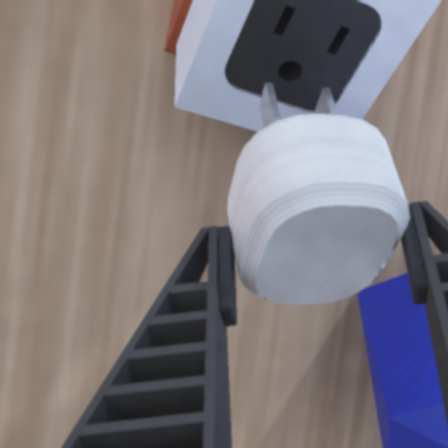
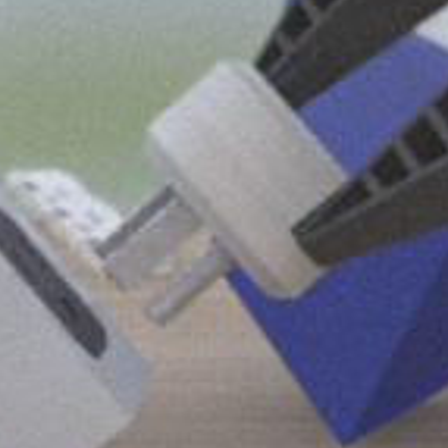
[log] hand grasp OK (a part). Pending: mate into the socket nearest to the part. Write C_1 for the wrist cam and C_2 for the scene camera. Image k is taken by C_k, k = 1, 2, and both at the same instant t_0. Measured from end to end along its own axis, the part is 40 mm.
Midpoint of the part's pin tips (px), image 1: (288, 114)
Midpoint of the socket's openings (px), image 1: (301, 50)
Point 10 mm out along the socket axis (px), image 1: (305, 80)
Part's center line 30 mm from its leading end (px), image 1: (315, 219)
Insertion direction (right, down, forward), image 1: [-0.08, -0.82, 0.57]
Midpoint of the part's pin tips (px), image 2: (128, 293)
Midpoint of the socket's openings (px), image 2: (47, 282)
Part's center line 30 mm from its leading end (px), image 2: (264, 174)
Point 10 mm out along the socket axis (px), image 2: (92, 244)
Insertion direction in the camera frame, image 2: [-0.75, 0.61, 0.26]
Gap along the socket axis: 9 mm
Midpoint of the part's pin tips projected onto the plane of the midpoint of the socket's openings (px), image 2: (87, 327)
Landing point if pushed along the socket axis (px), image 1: (285, 86)

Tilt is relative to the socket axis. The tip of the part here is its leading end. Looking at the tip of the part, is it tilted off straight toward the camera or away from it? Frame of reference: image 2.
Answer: Toward

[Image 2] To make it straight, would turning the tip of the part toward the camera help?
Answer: No

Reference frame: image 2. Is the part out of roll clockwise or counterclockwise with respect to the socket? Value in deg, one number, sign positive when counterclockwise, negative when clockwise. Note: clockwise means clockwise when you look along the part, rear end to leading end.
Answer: 10

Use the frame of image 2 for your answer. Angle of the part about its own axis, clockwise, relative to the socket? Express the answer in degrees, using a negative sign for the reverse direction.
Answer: -10

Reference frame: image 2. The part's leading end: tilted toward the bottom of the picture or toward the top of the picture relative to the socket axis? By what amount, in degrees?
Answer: Down, 1°

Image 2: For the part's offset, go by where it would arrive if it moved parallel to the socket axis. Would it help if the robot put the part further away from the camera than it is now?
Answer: No

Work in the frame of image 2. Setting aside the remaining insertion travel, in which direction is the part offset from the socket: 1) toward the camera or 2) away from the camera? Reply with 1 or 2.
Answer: 2
